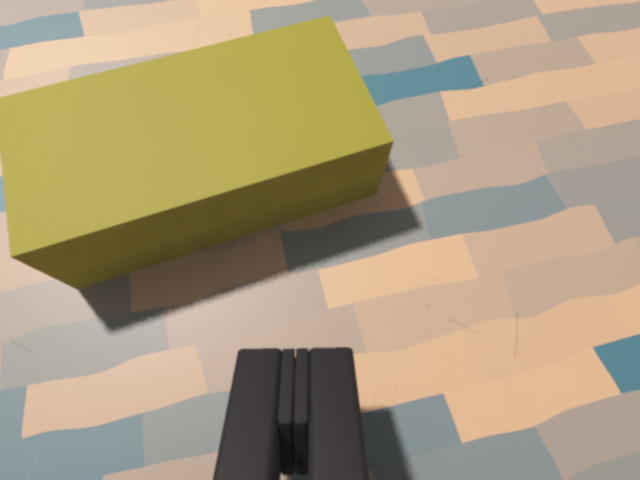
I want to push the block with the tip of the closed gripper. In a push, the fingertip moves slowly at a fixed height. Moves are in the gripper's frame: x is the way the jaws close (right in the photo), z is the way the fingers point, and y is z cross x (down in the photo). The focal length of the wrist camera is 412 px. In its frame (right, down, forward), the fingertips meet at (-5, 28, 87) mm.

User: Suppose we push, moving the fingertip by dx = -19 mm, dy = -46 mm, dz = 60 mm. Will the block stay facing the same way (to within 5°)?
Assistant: No.

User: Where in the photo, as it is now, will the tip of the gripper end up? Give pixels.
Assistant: (229, 88)

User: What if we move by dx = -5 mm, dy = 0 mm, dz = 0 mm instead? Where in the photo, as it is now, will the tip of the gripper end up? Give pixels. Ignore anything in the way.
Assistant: (271, 374)

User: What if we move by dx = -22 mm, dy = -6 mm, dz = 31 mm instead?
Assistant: (217, 268)
